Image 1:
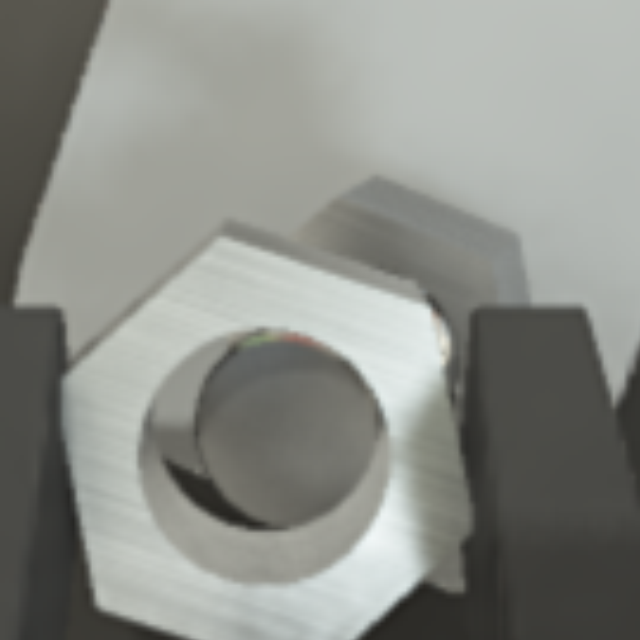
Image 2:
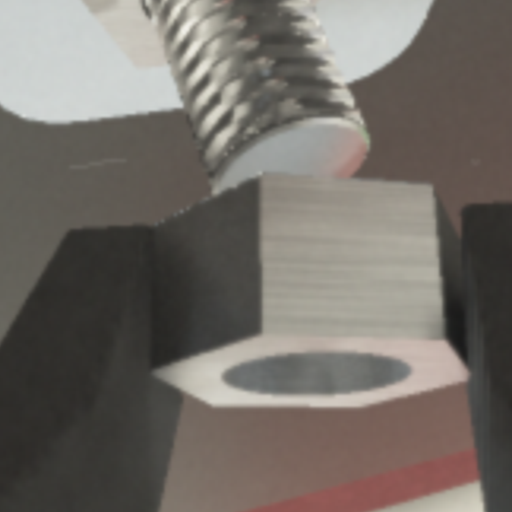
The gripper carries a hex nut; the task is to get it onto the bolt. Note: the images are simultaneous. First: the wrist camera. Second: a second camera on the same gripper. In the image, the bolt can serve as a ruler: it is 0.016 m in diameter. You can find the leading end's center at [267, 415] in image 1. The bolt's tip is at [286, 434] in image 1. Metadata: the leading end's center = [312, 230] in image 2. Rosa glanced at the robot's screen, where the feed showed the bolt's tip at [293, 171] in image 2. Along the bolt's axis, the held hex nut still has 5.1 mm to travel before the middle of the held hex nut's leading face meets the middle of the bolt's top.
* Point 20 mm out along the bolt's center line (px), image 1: [194, 518]
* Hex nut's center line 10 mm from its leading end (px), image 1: [265, 444]
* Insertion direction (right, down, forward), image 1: [0.30, -0.01, 0.95]
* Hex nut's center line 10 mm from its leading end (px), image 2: [315, 335]
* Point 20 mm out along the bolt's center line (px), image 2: [368, 365]
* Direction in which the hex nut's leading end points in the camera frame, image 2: [-0.04, -0.92, 0.39]
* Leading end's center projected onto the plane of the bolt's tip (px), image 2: [295, 185]
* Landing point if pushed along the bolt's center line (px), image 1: [287, 397]

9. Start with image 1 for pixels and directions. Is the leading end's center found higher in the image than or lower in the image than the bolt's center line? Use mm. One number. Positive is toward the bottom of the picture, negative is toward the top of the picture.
-3

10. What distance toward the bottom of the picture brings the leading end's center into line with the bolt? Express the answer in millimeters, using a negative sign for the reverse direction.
3

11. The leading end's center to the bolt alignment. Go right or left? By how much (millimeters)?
0 mm

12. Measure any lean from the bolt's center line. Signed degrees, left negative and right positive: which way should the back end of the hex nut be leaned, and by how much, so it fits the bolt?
-18°

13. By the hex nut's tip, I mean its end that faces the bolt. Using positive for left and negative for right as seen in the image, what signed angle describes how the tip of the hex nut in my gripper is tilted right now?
18°

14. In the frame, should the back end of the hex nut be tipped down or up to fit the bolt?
down

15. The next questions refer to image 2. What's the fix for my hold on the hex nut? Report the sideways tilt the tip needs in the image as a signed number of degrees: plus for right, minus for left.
-18°

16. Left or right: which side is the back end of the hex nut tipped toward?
Left
